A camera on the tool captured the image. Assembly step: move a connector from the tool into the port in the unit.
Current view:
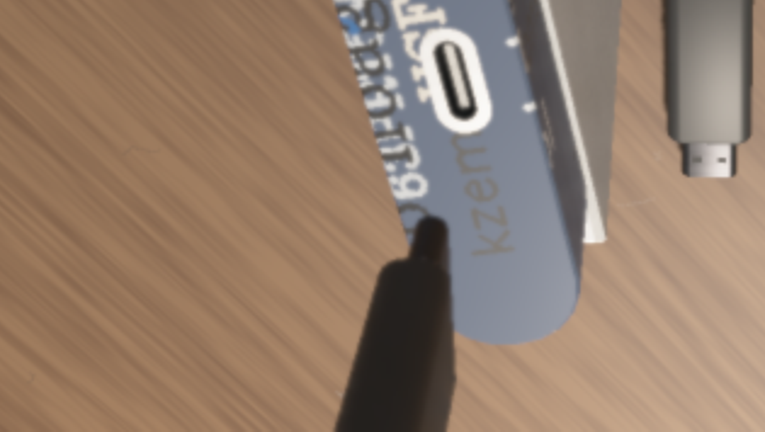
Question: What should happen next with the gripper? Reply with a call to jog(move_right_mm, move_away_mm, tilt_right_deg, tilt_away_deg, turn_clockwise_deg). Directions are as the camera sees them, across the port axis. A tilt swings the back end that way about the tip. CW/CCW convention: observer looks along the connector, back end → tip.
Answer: jog(-1.8, 0.2, 0, 0, -12)

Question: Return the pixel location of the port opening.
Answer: (455, 81)

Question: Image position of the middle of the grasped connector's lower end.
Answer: (434, 258)

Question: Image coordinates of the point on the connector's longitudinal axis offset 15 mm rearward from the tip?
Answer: (398, 413)

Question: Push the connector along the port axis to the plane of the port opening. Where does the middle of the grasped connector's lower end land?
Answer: (475, 83)

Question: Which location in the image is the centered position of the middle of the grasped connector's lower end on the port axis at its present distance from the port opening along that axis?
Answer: (410, 255)

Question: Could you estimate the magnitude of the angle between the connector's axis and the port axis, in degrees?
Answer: 0.0°
